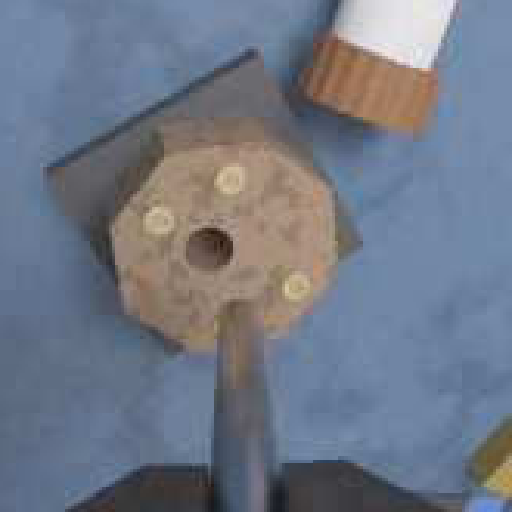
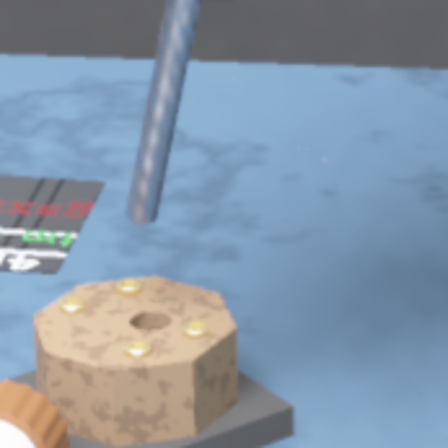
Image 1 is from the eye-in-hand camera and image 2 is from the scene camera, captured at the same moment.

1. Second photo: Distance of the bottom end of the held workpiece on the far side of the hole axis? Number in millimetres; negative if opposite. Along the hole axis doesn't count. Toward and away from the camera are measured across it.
0.9

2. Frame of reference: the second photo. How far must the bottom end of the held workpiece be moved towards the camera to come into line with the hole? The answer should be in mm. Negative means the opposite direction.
0.9

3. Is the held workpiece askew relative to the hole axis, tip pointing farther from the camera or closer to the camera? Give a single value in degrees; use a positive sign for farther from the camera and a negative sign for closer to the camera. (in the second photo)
12

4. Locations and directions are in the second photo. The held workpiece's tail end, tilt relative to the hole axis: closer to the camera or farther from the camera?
Closer

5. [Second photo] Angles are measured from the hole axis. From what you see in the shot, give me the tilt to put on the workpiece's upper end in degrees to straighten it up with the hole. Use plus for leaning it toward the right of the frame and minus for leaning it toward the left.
-11°

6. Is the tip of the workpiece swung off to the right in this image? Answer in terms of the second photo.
No.

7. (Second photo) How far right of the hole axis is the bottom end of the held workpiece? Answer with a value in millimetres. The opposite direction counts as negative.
-1.2

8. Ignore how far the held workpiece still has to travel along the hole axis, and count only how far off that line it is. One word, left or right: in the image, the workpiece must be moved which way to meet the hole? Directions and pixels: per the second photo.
right

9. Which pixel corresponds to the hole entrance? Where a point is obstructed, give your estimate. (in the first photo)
(208, 250)

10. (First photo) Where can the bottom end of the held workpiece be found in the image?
(240, 318)

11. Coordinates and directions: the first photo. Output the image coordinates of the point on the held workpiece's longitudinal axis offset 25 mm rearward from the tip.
(242, 372)

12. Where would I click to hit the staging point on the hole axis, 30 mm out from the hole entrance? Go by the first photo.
(239, 328)

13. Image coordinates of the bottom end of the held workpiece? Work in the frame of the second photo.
(141, 214)

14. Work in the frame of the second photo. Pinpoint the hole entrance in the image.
(150, 321)

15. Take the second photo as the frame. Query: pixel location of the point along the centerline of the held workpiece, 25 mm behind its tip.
(159, 120)

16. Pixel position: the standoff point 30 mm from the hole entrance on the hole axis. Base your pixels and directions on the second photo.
(146, 196)

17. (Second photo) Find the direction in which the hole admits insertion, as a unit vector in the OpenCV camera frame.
[-0.03, 0.90, 0.44]

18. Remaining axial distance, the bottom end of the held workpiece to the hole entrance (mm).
25.3 mm

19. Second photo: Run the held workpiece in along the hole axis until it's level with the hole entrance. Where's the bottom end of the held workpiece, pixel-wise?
(145, 319)

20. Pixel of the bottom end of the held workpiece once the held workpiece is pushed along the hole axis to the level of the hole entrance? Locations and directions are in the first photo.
(215, 254)
